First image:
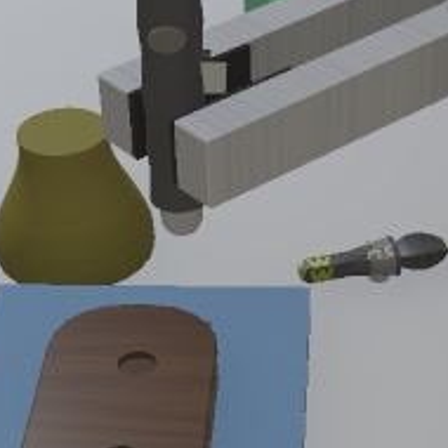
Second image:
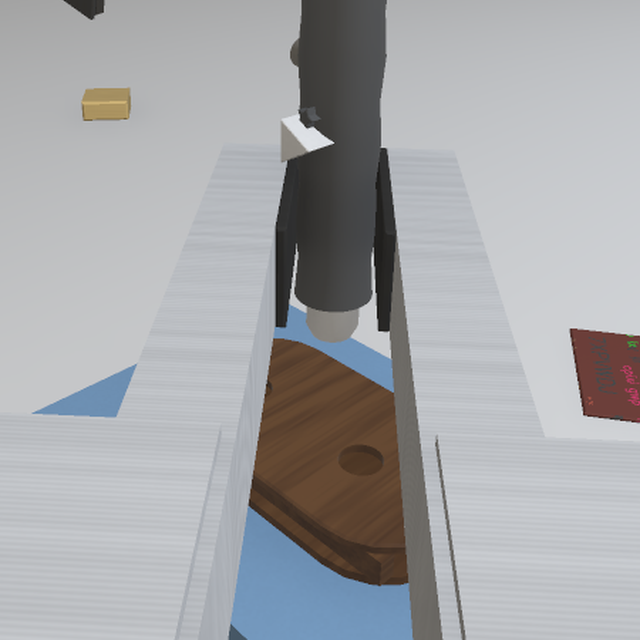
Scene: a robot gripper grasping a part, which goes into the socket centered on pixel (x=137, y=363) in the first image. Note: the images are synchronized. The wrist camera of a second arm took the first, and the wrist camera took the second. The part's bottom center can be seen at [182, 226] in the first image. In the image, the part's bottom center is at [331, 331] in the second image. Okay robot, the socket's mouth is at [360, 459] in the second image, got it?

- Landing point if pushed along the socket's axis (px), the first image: [190, 359]
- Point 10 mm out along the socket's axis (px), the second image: [363, 410]
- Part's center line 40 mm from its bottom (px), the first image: [169, 13]
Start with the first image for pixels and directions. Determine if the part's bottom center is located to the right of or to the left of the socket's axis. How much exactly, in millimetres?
Right, 10.1 mm
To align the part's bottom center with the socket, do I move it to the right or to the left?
Left
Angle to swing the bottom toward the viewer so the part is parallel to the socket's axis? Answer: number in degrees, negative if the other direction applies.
0.0
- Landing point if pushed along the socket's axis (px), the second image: [325, 495]
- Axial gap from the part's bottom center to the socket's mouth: 29.9 mm
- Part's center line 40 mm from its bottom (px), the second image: [342, 45]
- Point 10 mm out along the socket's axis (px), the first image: [133, 321]
